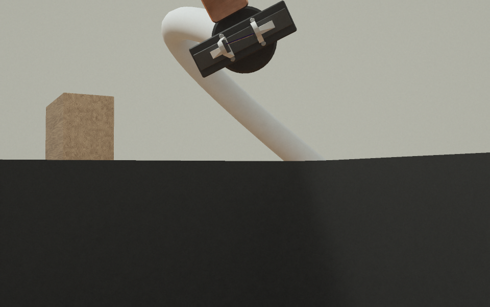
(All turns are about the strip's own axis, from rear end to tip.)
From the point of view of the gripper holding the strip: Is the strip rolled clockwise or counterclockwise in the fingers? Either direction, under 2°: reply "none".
Counterclockwise

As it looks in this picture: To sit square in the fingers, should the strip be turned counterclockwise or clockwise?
Counterclockwise
